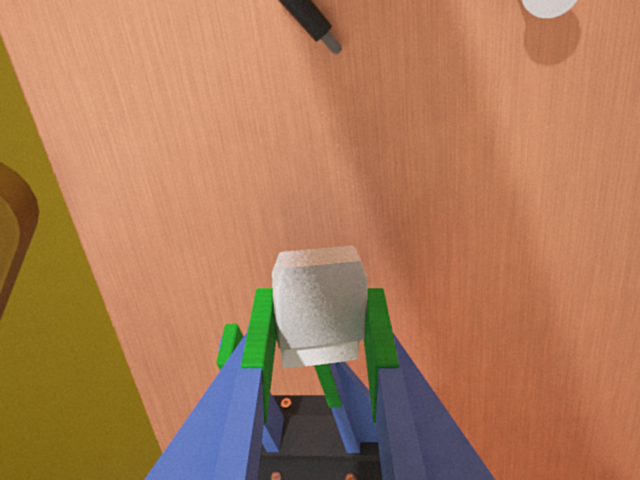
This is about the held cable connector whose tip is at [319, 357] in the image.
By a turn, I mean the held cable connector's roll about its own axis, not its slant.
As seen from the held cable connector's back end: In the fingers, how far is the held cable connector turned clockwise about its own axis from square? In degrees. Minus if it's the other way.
-10
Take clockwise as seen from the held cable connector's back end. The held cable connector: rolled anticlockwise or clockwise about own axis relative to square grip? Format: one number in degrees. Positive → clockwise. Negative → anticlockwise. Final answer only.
-10
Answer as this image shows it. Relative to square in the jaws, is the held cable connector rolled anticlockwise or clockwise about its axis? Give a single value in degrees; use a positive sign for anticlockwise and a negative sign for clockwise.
10
